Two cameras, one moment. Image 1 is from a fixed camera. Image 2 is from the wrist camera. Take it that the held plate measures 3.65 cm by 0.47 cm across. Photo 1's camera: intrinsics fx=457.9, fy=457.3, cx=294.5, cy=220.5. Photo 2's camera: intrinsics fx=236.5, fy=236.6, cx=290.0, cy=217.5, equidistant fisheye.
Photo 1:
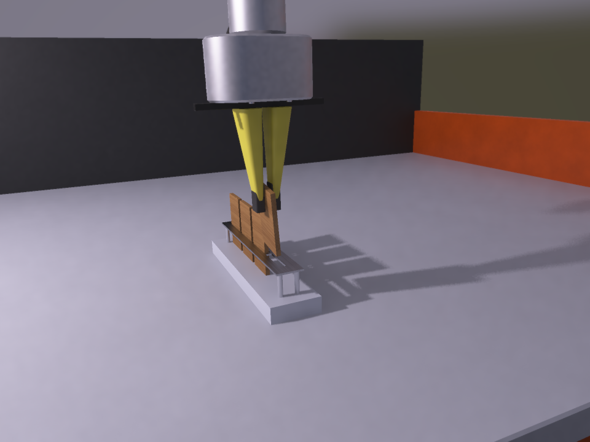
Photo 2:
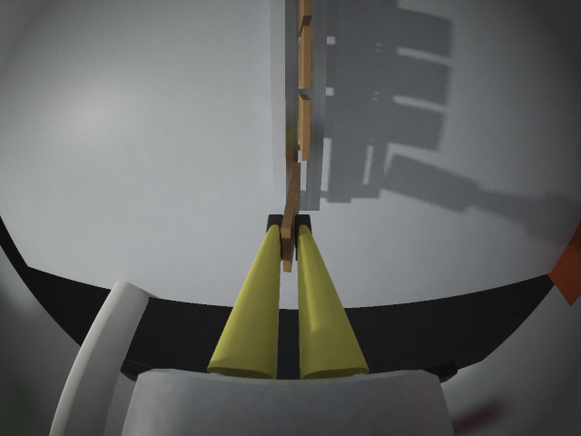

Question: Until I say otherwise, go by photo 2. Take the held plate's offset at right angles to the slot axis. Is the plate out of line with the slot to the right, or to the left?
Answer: left
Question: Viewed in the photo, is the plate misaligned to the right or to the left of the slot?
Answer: Left
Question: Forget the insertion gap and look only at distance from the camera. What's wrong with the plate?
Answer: Too far from the camera.
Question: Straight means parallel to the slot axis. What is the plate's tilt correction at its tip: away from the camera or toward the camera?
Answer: The tip needs 8° away from the camera.
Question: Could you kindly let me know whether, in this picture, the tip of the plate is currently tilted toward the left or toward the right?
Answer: The tip is tilted toward the right.
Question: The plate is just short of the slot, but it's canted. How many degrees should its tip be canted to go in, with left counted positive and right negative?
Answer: +7°
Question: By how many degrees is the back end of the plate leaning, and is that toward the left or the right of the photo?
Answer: 7°, toward the left.
